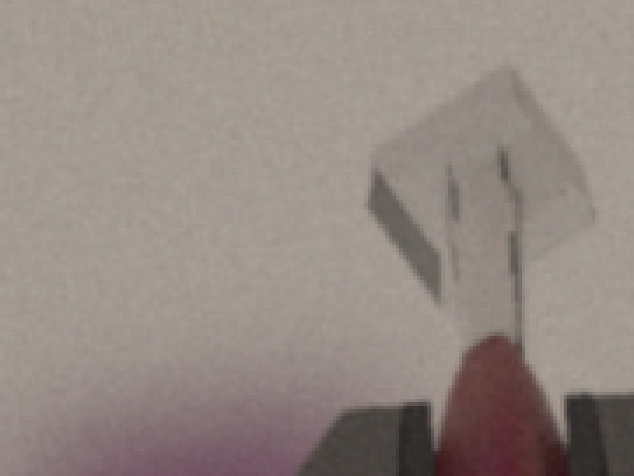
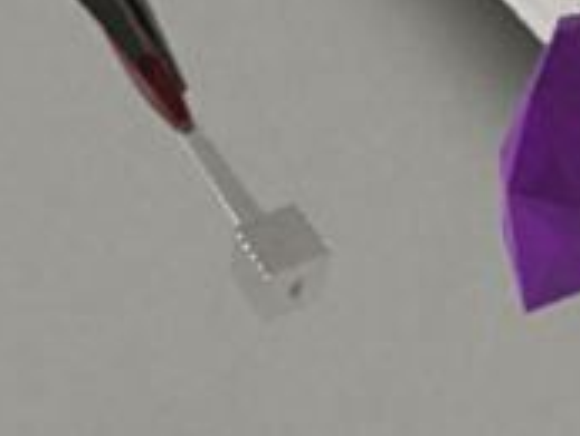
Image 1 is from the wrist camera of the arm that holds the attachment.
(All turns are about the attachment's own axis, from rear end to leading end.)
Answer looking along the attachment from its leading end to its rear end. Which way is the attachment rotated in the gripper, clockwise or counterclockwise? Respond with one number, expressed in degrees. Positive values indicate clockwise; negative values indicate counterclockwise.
+31.0
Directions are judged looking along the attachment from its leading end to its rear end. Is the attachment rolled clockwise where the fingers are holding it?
yes
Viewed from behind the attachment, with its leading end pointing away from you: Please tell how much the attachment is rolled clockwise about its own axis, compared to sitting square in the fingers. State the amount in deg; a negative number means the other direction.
-31.0
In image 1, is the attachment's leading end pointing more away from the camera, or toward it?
away
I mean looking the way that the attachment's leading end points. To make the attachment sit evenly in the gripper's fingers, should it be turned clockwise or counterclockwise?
clockwise
